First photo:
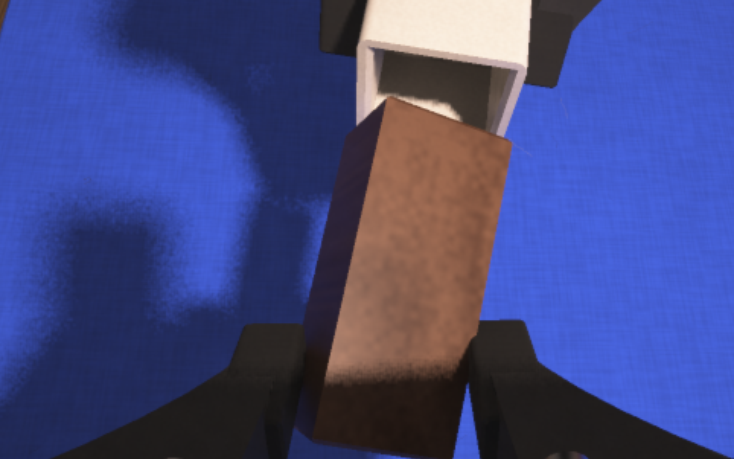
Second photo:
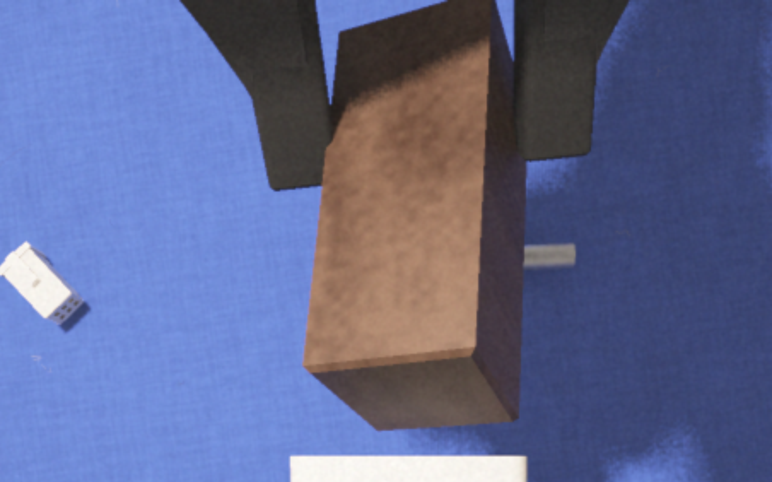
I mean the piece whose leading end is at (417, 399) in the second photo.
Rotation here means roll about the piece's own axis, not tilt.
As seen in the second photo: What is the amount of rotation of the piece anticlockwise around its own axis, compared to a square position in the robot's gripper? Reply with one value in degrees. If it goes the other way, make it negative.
22

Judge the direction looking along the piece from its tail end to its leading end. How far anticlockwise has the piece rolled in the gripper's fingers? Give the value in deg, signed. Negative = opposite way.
-22

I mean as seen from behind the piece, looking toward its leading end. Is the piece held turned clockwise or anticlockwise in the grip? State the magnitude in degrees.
clockwise, 22 degrees

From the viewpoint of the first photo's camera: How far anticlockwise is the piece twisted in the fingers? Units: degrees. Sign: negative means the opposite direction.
-22
